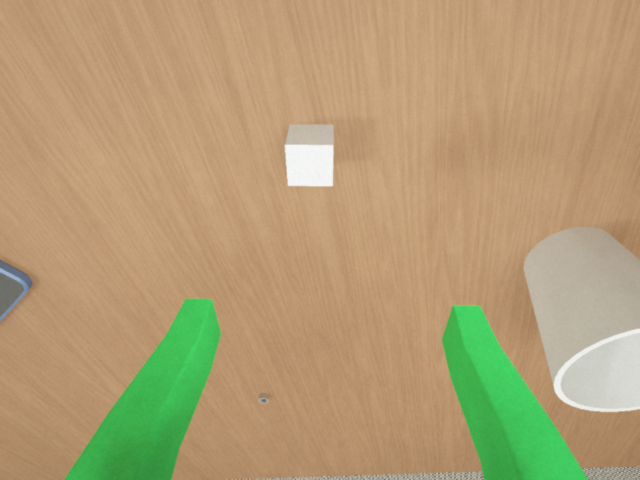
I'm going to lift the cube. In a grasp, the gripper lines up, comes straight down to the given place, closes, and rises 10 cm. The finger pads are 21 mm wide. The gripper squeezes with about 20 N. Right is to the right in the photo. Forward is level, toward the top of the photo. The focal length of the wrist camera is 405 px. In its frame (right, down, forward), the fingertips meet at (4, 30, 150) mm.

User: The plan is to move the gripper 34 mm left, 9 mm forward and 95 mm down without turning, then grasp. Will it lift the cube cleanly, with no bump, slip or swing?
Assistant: Yes
